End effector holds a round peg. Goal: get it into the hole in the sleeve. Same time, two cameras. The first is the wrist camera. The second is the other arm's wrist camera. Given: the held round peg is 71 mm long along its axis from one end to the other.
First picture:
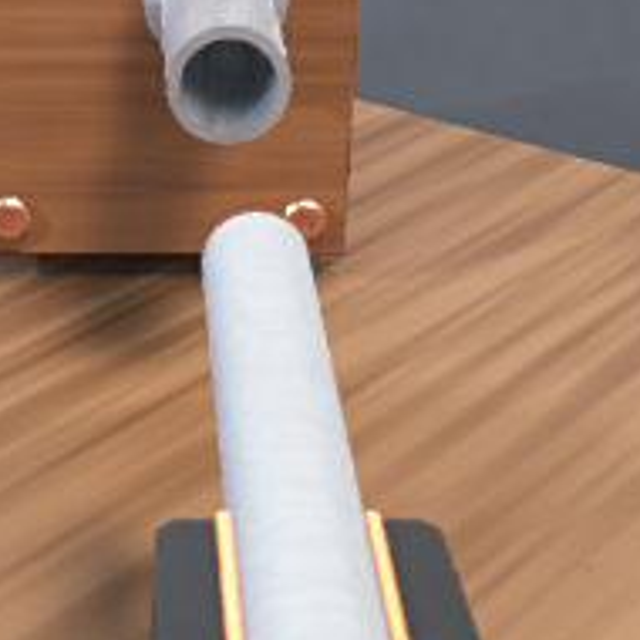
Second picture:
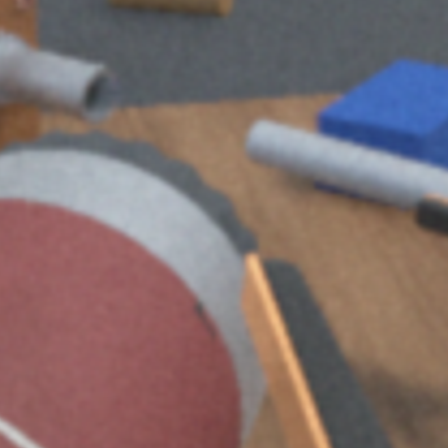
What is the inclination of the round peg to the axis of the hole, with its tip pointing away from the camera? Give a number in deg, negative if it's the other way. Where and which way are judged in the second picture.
0
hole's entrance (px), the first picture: (228, 85)
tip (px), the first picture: (255, 261)
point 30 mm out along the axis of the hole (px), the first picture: (245, 194)
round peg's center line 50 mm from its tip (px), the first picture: (306, 594)
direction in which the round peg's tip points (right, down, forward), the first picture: [-0.02, -0.44, 0.90]
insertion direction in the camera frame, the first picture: [-0.02, -0.44, 0.90]
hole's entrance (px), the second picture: (100, 96)
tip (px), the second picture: (259, 141)
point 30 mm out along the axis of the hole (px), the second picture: (203, 125)
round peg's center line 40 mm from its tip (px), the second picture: (425, 189)
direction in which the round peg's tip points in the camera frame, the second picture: [-0.66, -0.22, 0.71]
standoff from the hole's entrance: 44.8 mm
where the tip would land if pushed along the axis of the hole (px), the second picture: (100, 96)
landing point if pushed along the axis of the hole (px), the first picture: (228, 85)
